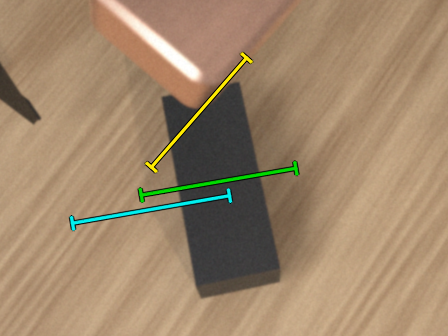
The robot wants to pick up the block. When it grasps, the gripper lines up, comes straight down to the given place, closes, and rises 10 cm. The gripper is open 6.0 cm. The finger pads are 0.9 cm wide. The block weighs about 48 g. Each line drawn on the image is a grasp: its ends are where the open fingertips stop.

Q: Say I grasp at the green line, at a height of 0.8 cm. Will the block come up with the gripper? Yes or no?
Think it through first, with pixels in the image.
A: Open fingertips: (141, 195) and (295, 168)
Way in: clear.
The fingers overlap it by 1.5 cm from their tips.
Width at the pads: 3.0 cm
Once gripped, the pads press on it head-on.
Weight: about 48 g
Center of mass: (220, 189), 0.4 cm horizontally from the middle of where it's gripped
The pads can hold that.
Answer: Yes
